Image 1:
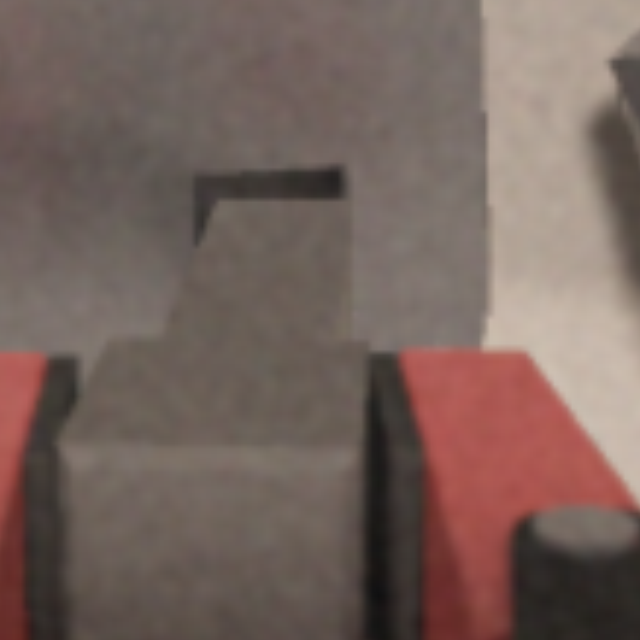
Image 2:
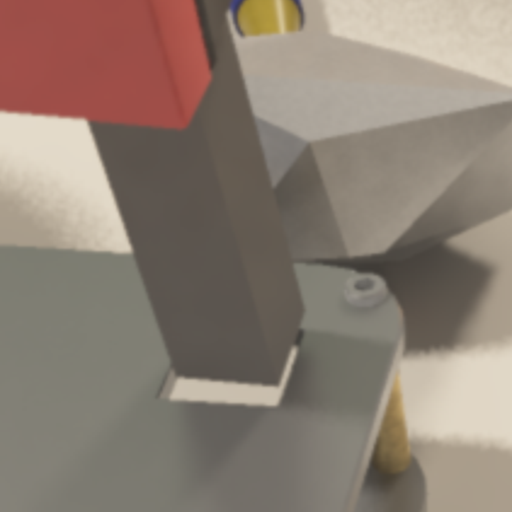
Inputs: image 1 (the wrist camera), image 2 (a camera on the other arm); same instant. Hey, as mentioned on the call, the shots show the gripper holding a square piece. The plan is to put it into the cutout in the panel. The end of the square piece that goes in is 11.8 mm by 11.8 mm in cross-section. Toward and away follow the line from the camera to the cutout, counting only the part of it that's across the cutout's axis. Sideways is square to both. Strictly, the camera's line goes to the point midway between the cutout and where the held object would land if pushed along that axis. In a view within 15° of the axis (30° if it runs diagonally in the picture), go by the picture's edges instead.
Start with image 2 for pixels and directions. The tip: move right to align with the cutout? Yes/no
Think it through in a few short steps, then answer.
Tip at (241, 343), cutout at (232, 362)
Gap along the axis ≈ 2.3 mm
Pushed straight in, it lands at (244, 358)
Its miss has a component of 12.8 px right
Scale that way ≈ 9.03 px/mm
Offset = 12.8 / 9.03 = 1.4 mm
Answer: No
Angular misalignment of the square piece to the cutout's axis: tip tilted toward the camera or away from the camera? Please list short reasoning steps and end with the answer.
If it were straight, the square piece would be seen about 51° from end-on
It's seen about 43° from end-on
Its tail end leans 51 - 43 = 8° toward the camera, so its tip points away from the camera
Answer: Away
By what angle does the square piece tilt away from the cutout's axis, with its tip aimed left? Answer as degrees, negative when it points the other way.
-4
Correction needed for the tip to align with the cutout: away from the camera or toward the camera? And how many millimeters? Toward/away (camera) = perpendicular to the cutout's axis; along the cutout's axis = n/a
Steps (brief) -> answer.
Image 2: tip at (241, 343), cutout at (232, 362)
Image 1: tip at (285, 265), cutout at (273, 246)
Let g be the gap along the axis, d the offset away from image 2's camera, and s the offset to the right in image 2
s ≈ 1.4 mm
In image 2 it looks 2.0 mm out along the axis: 0.77 g + 0.63 d = 2.0
In image 1 it looks 0.4 mm across the axis (right is positive): 1.0 d + 0.07 s = 0.4
Solving: g = 2.4 mm, d = 0.3 mm
Answer: Toward, 0.3 mm
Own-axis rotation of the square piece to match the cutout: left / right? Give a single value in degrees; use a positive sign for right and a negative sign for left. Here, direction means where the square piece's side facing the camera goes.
2
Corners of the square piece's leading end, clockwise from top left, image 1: (218, 198), (353, 200), (353, 331), (219, 329)
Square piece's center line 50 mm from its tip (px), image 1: (237, 469)
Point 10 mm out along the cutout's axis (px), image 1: (284, 275)
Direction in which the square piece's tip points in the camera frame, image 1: [0.08, -0.16, 0.98]
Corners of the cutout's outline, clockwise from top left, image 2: (190, 322), (303, 329), (276, 404), (158, 397)
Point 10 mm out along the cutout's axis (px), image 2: (218, 295)
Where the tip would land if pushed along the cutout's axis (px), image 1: (283, 258)
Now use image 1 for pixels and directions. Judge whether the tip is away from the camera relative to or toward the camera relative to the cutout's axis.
Away
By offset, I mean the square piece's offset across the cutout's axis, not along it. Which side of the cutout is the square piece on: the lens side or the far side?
the far side
